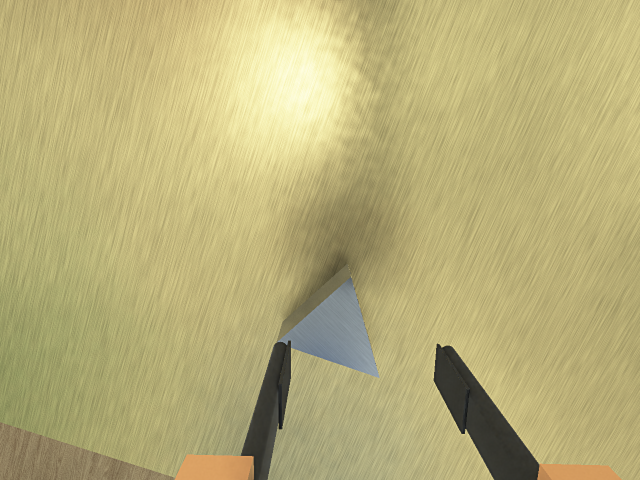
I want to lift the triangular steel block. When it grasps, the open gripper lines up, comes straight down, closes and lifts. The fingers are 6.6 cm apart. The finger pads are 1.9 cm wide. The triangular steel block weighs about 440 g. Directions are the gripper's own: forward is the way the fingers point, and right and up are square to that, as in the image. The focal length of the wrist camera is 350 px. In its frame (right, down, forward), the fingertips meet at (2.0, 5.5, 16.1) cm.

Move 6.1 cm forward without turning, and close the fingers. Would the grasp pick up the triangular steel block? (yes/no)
no

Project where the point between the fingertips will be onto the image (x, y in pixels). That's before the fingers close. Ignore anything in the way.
(352, 310)
